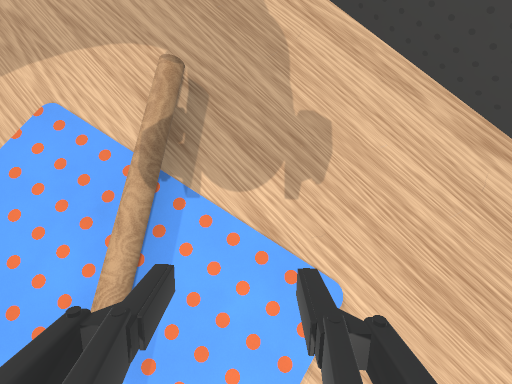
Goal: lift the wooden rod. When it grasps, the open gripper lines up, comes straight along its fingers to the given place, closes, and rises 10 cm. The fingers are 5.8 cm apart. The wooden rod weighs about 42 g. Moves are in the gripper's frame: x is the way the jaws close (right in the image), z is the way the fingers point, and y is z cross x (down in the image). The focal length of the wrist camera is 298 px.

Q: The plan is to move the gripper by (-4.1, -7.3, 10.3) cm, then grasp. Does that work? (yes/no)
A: no

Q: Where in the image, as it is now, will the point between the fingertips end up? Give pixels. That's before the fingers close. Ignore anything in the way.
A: (193, 120)
